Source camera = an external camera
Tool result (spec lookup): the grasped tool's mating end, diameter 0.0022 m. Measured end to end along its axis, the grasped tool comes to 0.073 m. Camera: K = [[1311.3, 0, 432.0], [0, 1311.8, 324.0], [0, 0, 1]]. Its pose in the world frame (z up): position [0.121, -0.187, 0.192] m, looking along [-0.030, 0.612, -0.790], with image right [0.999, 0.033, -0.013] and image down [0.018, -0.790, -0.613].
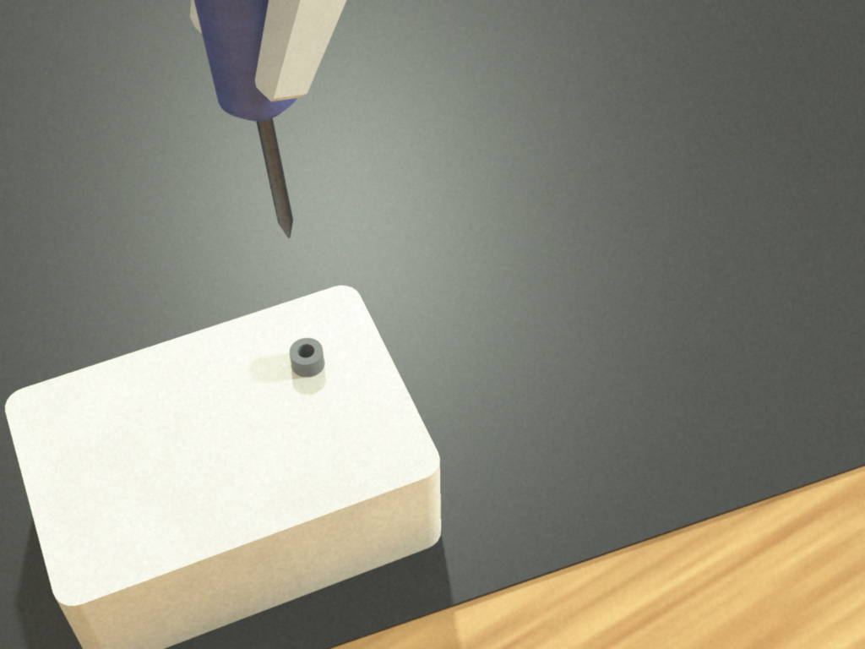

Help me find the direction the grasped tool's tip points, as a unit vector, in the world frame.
[0.06, -0.07, -1.00]
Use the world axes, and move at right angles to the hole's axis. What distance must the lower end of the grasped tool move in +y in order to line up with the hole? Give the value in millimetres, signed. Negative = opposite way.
0
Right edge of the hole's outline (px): x=314, y=349
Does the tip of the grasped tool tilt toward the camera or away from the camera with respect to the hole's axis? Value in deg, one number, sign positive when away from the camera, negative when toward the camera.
-4.4
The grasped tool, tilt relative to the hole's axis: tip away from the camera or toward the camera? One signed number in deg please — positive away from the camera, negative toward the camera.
-4.4
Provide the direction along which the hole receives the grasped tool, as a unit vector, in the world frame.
[0.00, 0.00, -1.00]
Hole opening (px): x=306, y=350
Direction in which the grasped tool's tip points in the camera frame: [0.07, 0.66, 0.75]
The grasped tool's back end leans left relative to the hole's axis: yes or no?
Yes
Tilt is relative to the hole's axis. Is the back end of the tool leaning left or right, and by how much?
Left, 2.3°
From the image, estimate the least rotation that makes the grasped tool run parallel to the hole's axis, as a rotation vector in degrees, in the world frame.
[4, 3, 0]
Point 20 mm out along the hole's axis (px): x=293, y=269
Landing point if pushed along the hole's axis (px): x=305, y=348
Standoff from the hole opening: 26 mm
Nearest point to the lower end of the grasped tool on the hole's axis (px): x=289, y=240
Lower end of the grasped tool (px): x=289, y=237
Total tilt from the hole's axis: 5.0°
